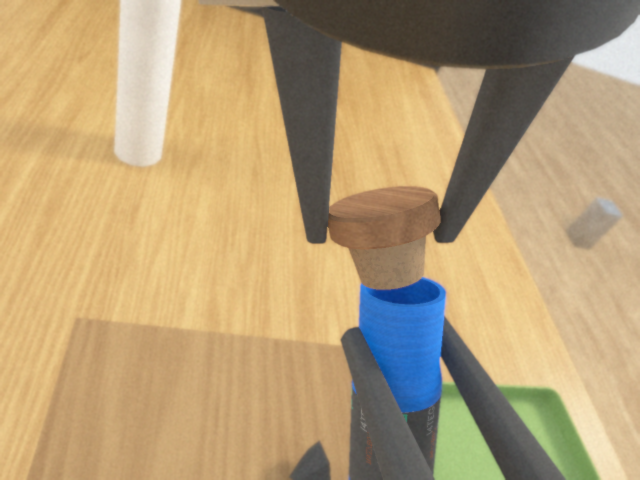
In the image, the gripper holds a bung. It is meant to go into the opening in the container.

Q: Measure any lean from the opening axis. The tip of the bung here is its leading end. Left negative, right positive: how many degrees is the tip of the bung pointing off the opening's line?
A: 11.2°

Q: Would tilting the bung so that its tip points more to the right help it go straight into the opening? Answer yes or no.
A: no

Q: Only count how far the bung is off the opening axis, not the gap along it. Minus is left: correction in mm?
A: 3.8 mm

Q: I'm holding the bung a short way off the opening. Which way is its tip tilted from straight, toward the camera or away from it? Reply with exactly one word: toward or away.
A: away

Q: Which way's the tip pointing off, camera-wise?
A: Away from the camera.

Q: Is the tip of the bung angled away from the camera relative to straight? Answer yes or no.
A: yes

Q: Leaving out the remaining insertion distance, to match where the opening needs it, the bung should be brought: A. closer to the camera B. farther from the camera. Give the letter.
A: B

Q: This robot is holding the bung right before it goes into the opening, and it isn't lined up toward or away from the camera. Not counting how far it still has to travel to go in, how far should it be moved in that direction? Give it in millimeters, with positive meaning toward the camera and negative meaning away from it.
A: -7.9 mm
